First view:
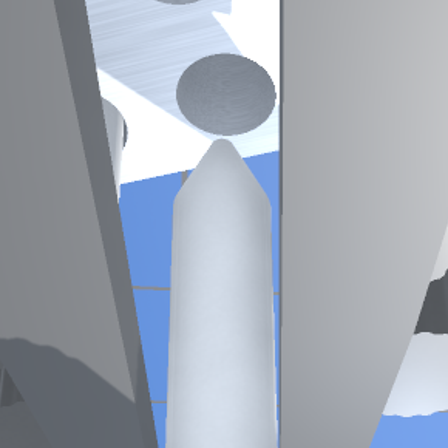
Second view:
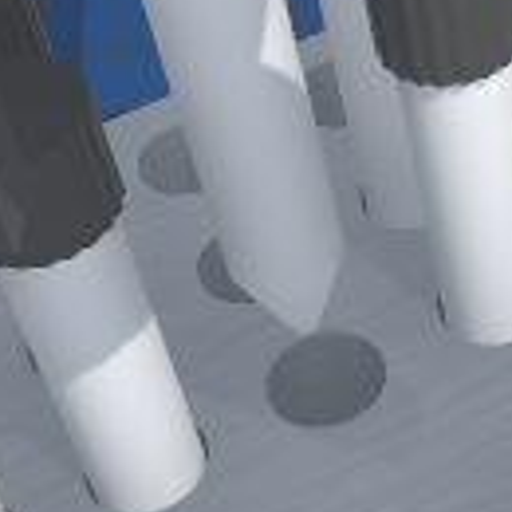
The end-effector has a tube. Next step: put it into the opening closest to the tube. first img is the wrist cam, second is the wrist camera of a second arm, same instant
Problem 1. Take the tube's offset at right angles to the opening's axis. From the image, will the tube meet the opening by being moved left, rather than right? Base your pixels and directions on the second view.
No
